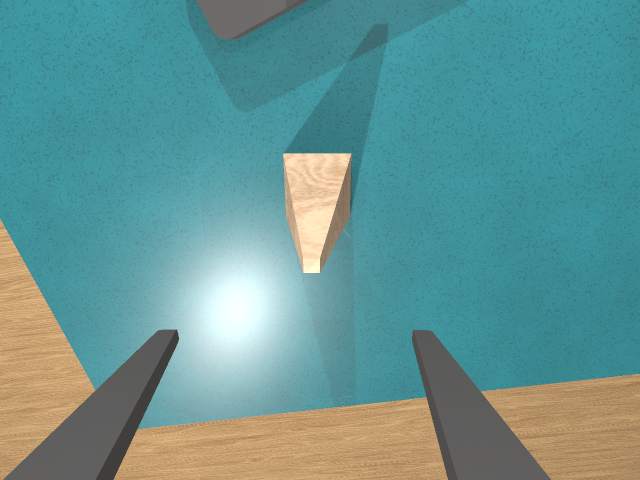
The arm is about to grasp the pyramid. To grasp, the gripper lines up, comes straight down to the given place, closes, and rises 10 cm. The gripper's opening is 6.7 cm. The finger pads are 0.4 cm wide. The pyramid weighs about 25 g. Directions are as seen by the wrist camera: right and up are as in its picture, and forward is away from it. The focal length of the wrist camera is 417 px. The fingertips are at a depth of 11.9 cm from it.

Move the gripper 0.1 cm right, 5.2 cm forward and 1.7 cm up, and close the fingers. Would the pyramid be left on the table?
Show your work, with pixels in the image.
Open fingertips: (223, 263) and (387, 263)
Their height above the table: 6.4 cm
Way in: clear.
Between the pads: nothing. They close 0.2 cm to the side of it.
Answer: Yes

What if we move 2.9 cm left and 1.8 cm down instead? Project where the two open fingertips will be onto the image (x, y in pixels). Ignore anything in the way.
(76, 398) and (309, 399)

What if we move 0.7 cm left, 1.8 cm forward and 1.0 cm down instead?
(174, 353) and (377, 353)
